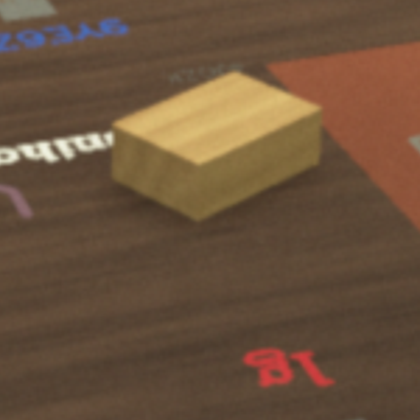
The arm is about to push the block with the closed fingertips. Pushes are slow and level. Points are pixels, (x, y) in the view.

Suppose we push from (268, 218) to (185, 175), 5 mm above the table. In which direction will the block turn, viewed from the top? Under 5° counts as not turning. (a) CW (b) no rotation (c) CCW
a
